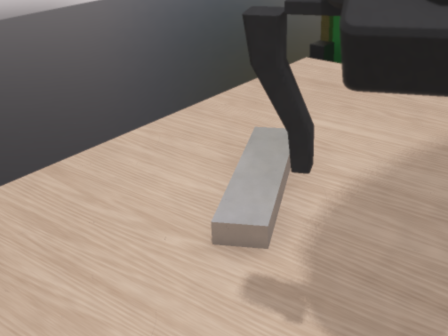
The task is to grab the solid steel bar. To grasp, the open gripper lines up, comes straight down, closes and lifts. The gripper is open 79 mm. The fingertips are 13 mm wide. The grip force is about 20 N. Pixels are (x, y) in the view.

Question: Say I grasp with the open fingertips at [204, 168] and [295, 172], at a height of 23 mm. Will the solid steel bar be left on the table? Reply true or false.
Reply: true
